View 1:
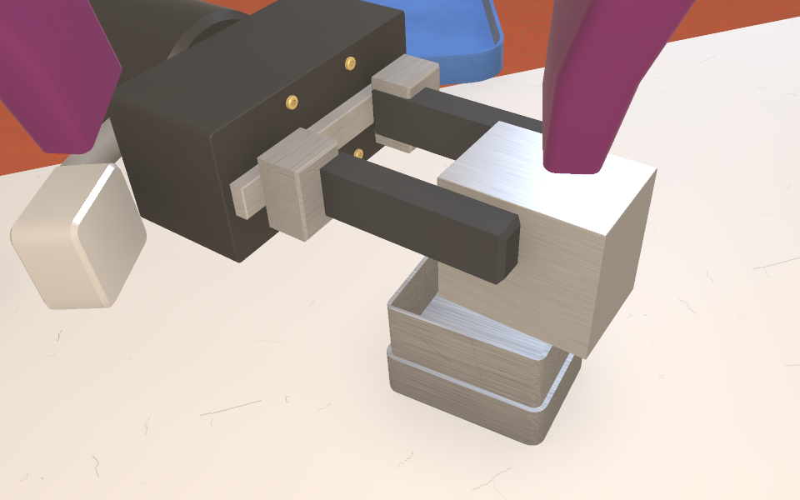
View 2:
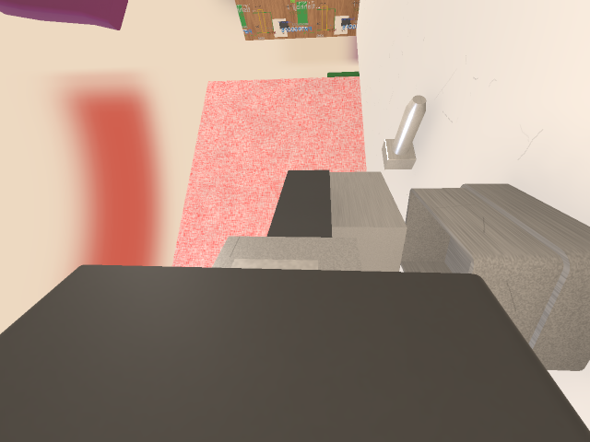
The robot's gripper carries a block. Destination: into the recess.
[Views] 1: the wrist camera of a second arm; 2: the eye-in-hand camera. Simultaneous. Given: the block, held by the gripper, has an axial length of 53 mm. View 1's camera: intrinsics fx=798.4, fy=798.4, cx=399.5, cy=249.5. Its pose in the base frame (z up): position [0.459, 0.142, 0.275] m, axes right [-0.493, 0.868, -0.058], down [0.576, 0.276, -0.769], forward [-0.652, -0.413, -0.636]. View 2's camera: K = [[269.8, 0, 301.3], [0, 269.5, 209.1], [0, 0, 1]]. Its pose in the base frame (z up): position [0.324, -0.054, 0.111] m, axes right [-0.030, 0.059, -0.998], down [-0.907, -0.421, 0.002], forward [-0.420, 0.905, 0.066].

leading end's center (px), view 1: x=535, y=293
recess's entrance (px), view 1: x=487, y=293
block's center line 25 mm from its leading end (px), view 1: x=540, y=239
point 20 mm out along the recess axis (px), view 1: x=487, y=253
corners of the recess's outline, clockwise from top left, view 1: x=442, y=239, x=582, y=282, x=539, y=357, x=390, y=305
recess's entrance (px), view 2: x=425, y=261
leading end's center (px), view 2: x=386, y=229
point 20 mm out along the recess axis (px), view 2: x=379, y=260
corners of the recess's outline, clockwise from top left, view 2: x=411, y=190, x=471, y=261, x=444, y=356, x=400, y=261
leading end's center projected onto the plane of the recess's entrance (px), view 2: x=411, y=229
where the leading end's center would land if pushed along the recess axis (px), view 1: x=533, y=317
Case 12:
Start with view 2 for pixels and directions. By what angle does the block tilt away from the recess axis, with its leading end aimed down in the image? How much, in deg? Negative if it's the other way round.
+1
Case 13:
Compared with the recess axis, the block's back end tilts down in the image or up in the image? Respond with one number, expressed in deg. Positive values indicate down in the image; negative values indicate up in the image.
-1
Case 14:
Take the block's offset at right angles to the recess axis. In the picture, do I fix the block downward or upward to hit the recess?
Fix it downward in the picture.
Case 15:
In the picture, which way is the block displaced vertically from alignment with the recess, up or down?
Up
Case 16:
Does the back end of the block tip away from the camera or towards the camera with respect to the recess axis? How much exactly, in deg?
1° away
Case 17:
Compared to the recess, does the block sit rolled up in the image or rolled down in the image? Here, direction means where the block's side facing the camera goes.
down
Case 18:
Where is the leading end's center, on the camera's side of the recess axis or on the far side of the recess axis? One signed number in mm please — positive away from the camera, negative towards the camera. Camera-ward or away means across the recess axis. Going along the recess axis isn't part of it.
+15.5
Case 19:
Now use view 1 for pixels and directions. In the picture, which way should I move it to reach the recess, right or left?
left
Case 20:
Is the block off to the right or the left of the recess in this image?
The right
